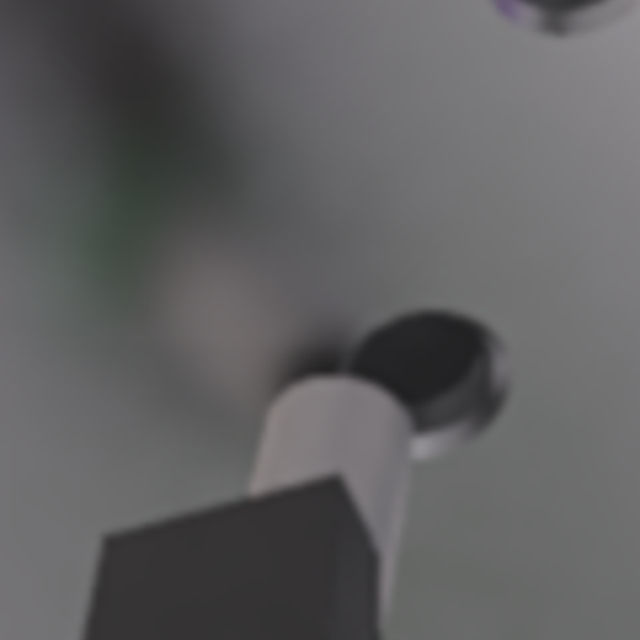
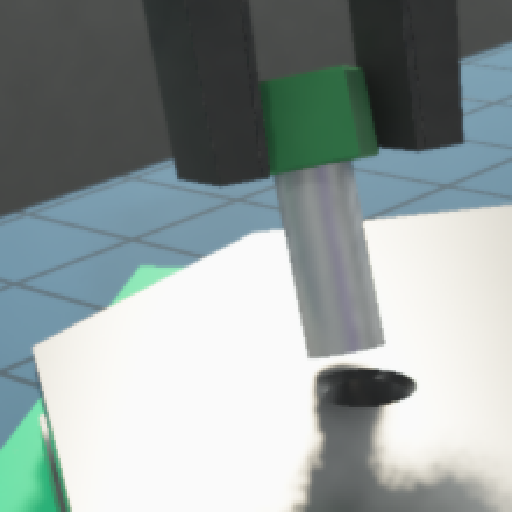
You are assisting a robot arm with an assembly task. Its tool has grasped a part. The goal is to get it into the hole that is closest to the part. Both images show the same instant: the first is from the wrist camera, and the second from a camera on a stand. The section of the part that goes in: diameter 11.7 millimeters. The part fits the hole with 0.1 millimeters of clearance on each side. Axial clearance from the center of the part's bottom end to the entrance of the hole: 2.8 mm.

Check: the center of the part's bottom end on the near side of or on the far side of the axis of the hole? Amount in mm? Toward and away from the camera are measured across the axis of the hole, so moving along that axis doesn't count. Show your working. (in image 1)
Image 1: tip at [341, 433], hole at [423, 385]
Image 2: tip at [346, 351], hole at [366, 387]
Let g be the gap along the axis, d the offset away from image 1's camera, and s the offset to the right in image 1
s ≈ -7.4 mm
In image 1 it looks 1.6 mm out along the axis: 0.6 g + 0.8 d + 0.03 s = 1.6
In image 2 it looks 5.3 mm out along the axis: 0.92 g - 0.13 d - 0.36 s = 5.3
Solving: g = 2.9 mm, d = 0.1 mm
=> 0.1 mm to the far side
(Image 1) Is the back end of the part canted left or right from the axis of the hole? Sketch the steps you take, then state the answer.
Tip at [341, 433]
10 mm back along its center line: [322, 522]
If it were straight, that would be at [361, 511]
The difference has a component of 40.7 px left
At about 13.22 px/mm, that's 40.7 / 13.22 = 3.1 mm
Its back end leans asin(3.1 / 10) = 18° that way, so its tip points right
=> left
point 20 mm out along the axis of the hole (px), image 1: [473, 542]
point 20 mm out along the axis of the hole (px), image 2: [361, 254]
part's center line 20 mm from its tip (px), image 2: [321, 216]
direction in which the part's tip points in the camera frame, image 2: [0.18, 0.98, -0.01]
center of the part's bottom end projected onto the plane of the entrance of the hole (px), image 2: [347, 369]
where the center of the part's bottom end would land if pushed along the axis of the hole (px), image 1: [335, 412]
